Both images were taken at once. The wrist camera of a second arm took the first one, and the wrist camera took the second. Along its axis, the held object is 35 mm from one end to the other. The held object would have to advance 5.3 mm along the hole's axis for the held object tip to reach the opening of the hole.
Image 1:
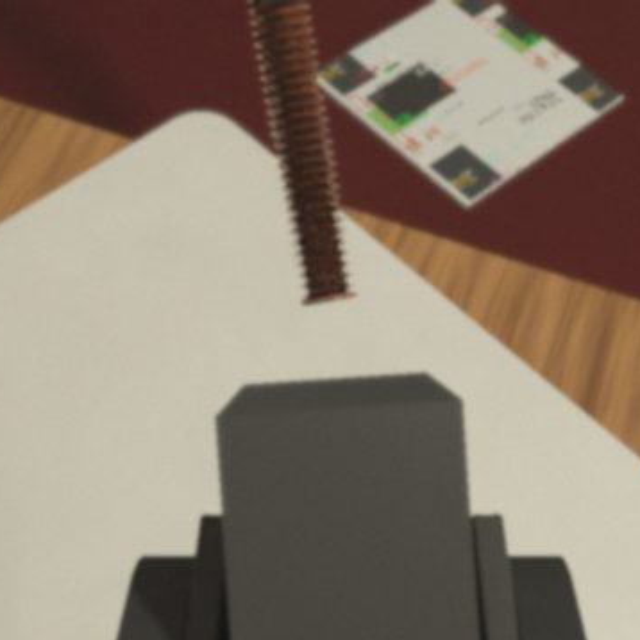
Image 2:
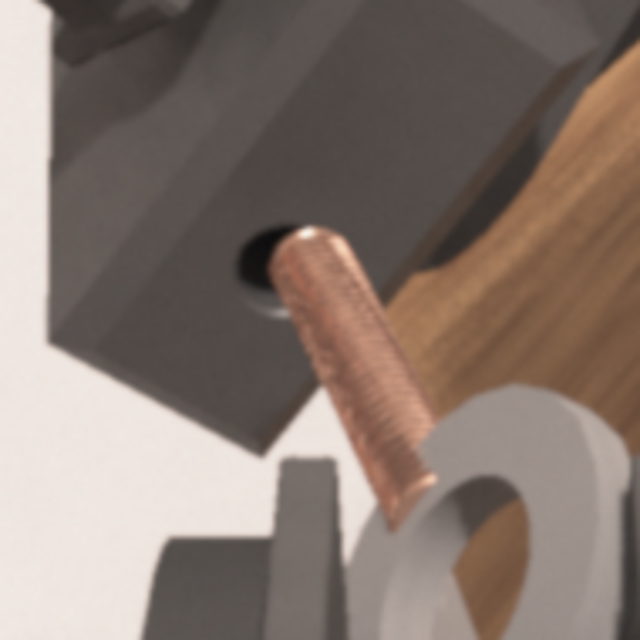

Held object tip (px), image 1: (329, 301)
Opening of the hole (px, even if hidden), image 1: (313, 382)
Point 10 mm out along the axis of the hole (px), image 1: (303, 239)
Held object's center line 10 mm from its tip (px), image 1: (303, 151)
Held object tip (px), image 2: (310, 263)
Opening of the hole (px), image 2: (285, 271)
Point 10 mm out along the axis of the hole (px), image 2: (303, 373)
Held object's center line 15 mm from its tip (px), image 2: (393, 427)
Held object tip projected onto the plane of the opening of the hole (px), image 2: (300, 213)
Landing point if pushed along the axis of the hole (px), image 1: (335, 380)

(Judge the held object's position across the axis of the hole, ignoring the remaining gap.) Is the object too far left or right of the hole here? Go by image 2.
right

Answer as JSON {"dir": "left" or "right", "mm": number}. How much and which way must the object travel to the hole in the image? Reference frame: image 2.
{"dir": "left", "mm": 1.3}

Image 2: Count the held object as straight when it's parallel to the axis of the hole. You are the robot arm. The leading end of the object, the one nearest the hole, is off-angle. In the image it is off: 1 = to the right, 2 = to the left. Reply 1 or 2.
2

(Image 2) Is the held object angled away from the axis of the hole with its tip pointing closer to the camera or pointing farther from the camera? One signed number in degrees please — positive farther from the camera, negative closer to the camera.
-1

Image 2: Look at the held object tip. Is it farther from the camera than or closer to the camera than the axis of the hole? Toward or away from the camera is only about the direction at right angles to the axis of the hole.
Closer

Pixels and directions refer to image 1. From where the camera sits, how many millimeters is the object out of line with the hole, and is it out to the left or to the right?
1.5 mm, to the right

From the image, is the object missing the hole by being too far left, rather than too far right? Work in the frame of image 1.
No
